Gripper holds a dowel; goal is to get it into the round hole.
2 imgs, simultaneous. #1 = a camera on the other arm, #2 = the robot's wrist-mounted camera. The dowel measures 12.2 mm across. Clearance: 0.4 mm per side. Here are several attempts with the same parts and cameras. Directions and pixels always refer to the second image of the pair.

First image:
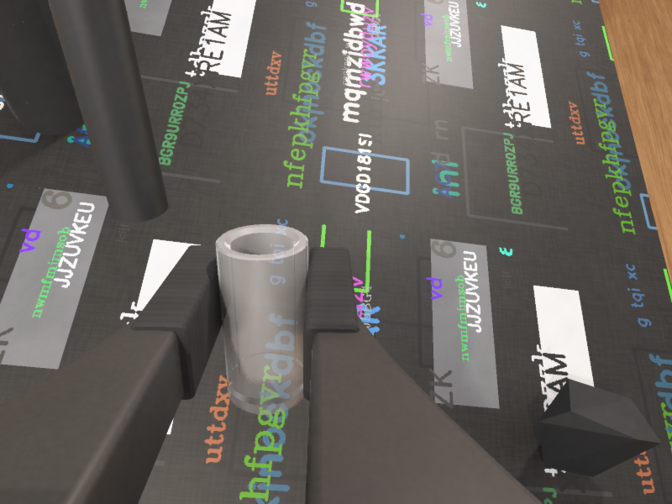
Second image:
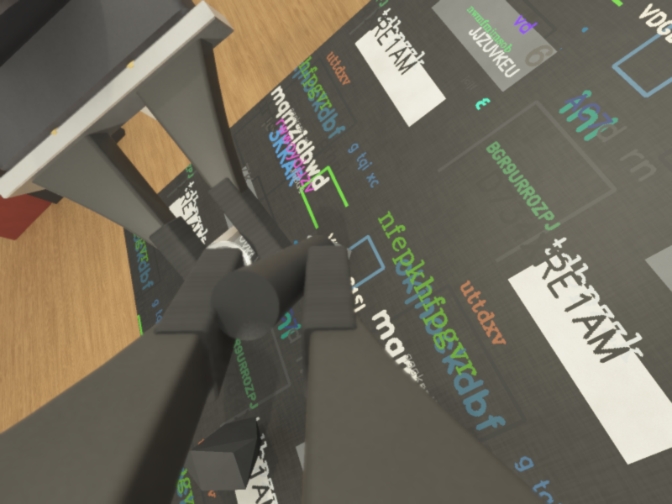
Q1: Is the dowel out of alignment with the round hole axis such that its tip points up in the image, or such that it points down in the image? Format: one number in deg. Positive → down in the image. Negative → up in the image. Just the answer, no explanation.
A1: 9

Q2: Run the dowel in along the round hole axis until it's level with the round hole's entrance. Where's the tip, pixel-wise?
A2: (319, 252)

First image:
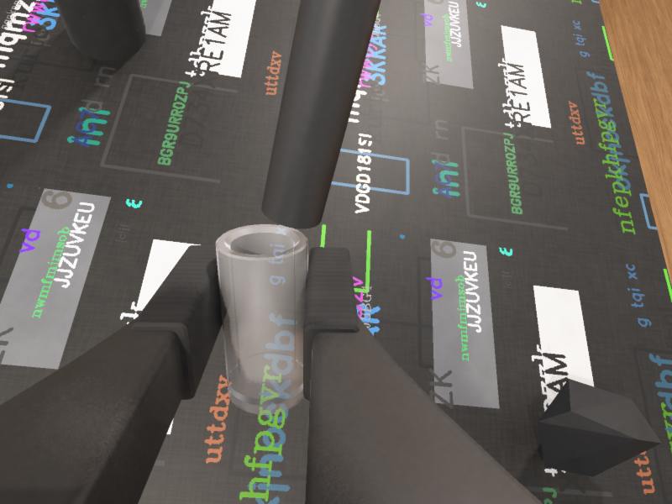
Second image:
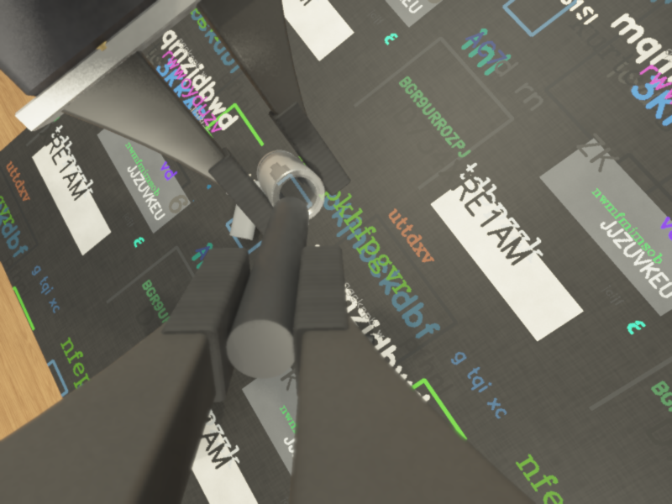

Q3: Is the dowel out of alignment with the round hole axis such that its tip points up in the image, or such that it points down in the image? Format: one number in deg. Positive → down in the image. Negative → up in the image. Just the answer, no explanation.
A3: 0

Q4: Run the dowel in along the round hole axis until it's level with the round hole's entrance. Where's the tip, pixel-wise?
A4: (287, 210)

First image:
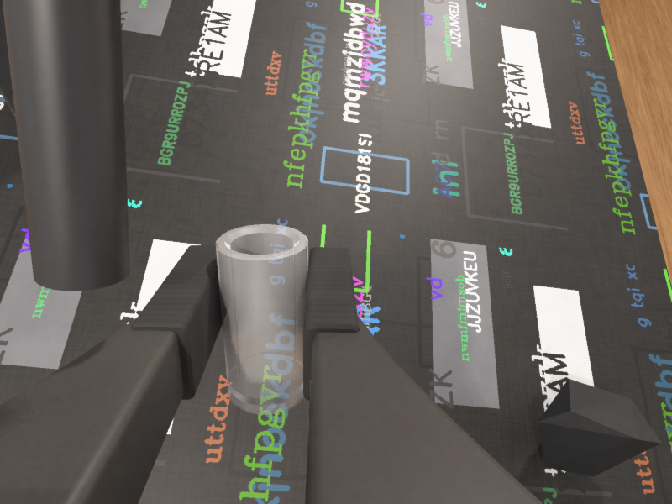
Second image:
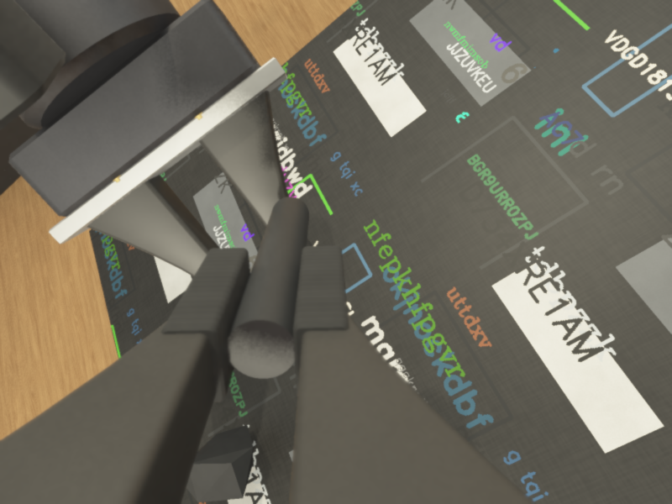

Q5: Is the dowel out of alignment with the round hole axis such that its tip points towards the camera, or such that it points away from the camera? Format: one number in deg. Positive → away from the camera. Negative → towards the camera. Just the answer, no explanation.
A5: -6

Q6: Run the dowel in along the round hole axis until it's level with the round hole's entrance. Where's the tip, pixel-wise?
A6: (291, 211)

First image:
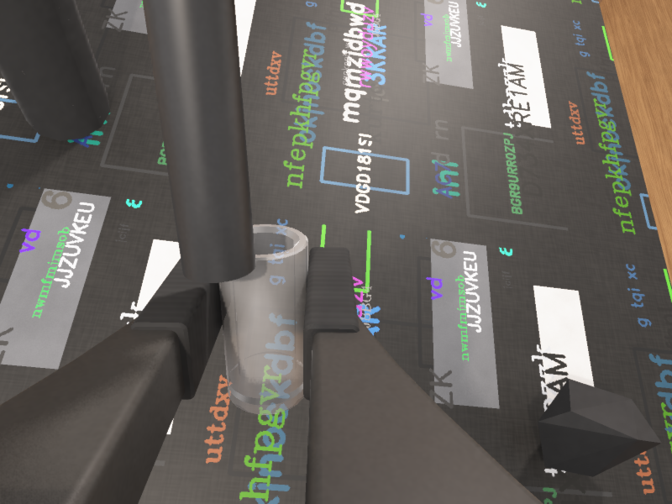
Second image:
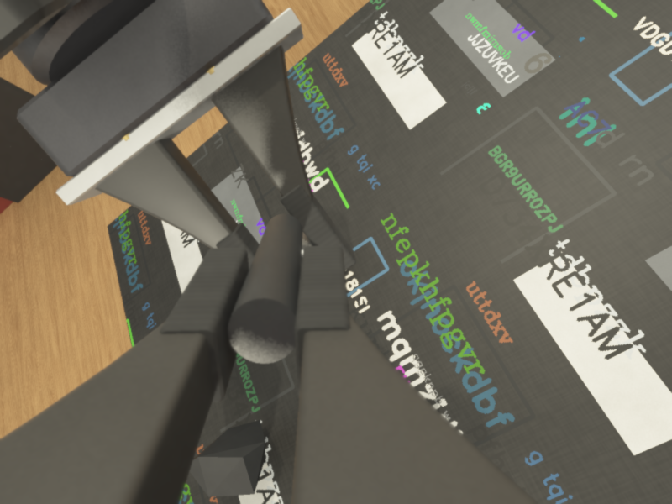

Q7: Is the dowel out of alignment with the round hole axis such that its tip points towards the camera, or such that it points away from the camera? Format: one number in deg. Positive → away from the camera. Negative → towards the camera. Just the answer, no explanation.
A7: 1

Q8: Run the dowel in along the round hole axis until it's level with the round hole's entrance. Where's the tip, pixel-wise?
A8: (284, 231)
